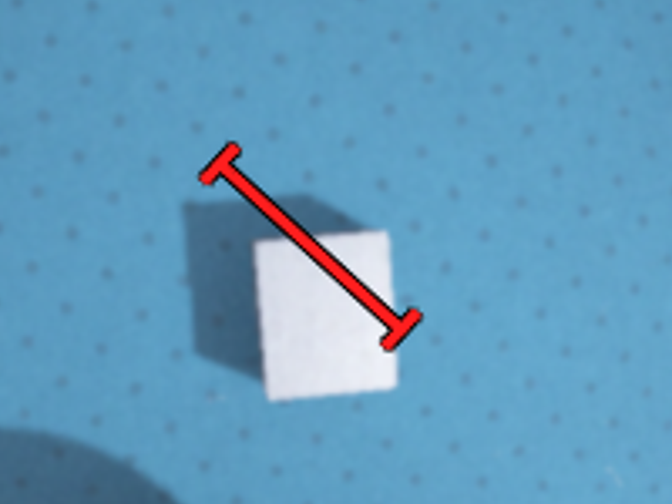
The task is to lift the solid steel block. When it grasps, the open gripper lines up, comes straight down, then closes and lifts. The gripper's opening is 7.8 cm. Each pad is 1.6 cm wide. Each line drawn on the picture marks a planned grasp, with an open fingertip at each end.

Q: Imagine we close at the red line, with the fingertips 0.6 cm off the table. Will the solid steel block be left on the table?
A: Yes
